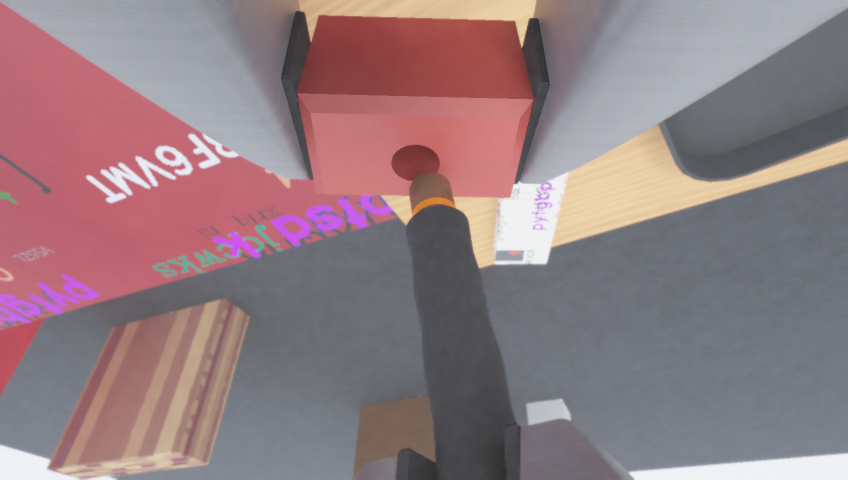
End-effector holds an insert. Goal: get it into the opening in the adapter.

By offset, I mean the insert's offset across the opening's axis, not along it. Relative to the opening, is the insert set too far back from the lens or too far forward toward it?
Too far back from the lens, 3.2 mm.

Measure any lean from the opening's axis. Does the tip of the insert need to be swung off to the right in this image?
Yes.

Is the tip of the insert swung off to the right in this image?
No.

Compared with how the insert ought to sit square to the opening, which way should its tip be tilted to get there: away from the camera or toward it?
Toward it

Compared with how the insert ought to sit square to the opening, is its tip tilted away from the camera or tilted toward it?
Away from the camera

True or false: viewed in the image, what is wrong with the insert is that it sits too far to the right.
True

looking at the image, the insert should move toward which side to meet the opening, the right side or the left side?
the left side
